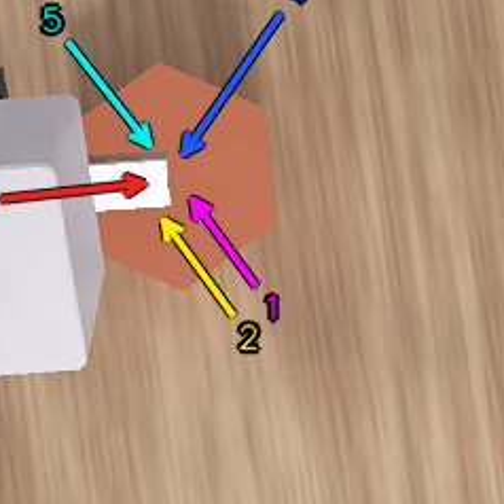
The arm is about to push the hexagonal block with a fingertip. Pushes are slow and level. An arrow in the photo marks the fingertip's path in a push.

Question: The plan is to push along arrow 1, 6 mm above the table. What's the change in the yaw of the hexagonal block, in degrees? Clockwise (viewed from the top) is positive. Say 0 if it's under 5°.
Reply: 0
